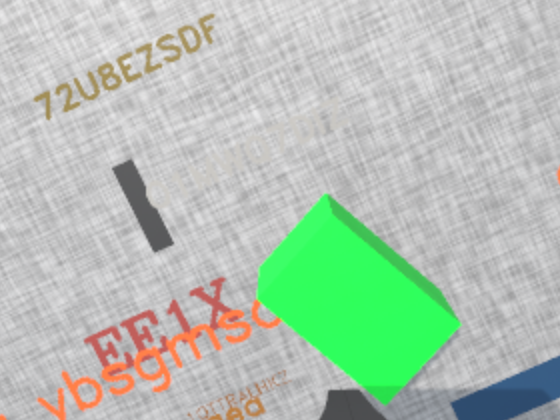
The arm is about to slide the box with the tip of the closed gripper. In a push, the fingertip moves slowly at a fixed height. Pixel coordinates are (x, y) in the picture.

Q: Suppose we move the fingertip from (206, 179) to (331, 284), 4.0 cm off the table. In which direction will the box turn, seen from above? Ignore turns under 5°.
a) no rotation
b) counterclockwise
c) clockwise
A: a
